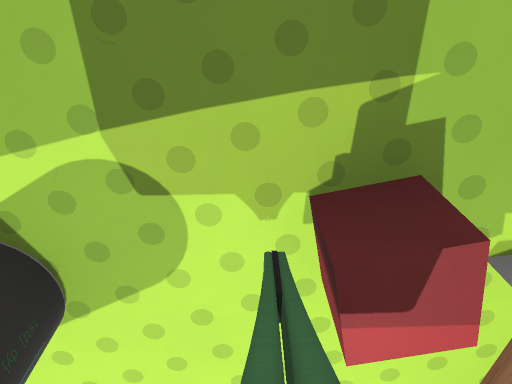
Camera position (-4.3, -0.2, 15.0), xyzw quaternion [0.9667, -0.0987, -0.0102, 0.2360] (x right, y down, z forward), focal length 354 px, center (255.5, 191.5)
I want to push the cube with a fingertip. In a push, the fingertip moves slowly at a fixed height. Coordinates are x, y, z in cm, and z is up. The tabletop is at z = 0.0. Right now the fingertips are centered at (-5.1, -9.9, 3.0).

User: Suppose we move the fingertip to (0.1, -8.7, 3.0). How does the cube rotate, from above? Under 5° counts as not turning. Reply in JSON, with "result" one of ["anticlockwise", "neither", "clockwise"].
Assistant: {"result": "clockwise"}

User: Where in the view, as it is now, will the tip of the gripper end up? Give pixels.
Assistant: (396, 219)

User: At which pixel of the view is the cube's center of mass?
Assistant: (385, 264)

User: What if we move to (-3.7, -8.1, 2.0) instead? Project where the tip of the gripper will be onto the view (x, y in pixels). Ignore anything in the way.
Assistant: (297, 210)

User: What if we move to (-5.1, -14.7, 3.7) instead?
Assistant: (292, 352)

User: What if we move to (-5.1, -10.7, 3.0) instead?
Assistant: (277, 278)

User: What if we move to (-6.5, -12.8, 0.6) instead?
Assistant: (253, 282)

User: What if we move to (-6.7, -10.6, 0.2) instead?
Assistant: (241, 244)
